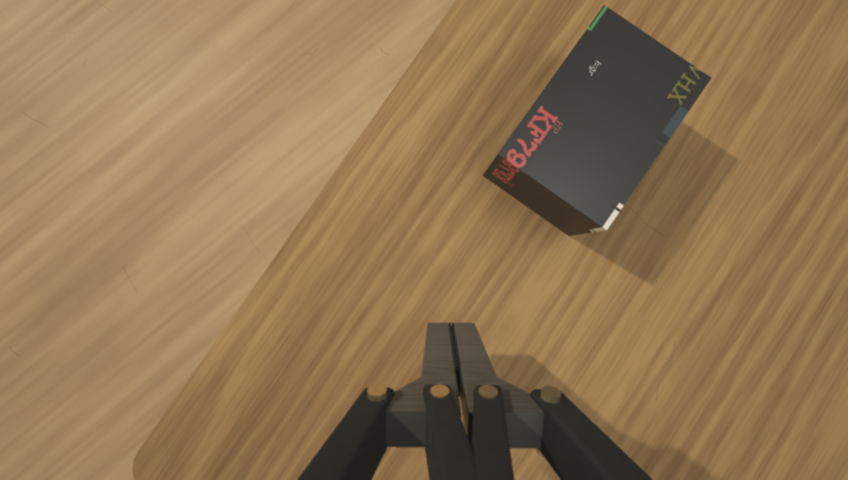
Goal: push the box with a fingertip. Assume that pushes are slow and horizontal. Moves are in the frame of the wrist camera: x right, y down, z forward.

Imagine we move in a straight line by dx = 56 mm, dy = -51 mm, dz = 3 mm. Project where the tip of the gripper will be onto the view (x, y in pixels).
(604, 194)

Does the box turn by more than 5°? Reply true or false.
true
